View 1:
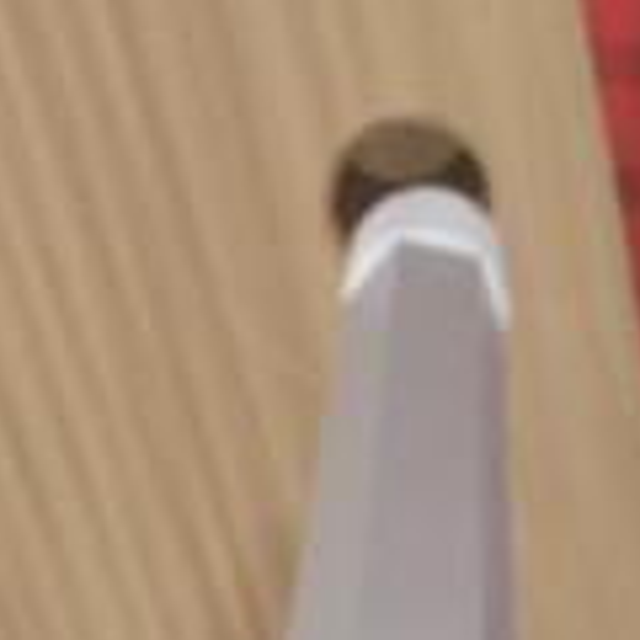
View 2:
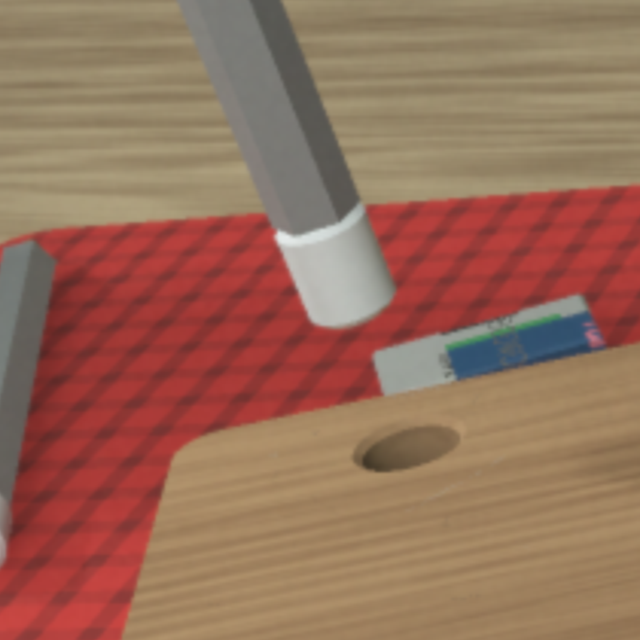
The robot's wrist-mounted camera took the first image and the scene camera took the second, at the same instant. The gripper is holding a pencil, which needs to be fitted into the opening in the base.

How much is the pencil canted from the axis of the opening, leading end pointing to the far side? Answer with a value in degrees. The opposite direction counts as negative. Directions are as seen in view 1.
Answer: 4
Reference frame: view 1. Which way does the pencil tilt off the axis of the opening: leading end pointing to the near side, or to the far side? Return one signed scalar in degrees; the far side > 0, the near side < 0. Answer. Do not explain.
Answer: 4
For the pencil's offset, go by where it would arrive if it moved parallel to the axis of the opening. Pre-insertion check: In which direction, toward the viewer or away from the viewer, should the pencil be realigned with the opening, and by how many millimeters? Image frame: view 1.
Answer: Away from the viewer, 1.6 mm
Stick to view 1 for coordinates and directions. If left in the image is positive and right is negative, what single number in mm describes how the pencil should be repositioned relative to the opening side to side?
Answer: +0.6 mm
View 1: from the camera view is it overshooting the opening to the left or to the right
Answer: to the right
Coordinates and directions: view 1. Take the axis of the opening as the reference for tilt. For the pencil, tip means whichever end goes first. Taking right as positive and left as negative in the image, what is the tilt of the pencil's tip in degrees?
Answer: 3°
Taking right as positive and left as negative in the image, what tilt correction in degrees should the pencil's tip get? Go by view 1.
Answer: -3°
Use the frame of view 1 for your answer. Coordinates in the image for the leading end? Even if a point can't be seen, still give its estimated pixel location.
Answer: (427, 267)
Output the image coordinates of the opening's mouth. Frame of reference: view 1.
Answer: (412, 212)
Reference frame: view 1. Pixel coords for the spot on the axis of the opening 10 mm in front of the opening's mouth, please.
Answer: (417, 256)
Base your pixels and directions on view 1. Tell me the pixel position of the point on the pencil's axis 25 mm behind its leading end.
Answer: (420, 378)
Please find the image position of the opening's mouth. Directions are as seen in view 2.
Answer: (409, 443)
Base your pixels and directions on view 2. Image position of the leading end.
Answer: (356, 309)
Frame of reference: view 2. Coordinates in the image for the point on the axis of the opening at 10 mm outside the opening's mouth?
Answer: (386, 368)
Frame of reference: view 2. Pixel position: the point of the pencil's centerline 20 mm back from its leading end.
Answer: (292, 154)
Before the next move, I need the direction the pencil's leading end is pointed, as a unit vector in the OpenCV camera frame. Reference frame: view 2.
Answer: [0.24, 0.78, 0.57]
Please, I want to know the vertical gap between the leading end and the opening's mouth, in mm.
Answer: 17.7
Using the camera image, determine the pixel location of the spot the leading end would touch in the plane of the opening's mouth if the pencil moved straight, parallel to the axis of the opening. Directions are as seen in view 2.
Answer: (397, 442)
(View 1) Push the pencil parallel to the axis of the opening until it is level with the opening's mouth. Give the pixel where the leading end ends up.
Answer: (418, 190)
